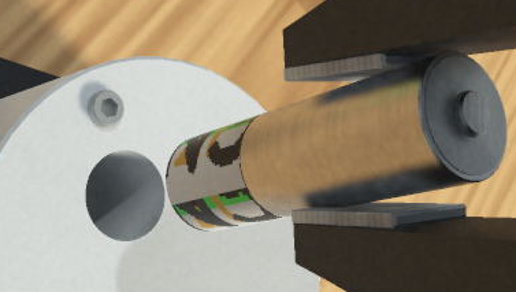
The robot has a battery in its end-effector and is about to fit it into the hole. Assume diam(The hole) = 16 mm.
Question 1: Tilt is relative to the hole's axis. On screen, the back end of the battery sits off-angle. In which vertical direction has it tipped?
Up

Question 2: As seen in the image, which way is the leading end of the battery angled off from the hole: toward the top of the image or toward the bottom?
bottom

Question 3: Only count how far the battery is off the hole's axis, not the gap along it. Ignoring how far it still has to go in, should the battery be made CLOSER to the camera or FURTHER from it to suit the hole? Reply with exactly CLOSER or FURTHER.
FURTHER

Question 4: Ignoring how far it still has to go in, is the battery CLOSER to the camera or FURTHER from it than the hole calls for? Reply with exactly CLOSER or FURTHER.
CLOSER

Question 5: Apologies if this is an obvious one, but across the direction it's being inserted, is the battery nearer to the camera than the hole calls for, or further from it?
nearer
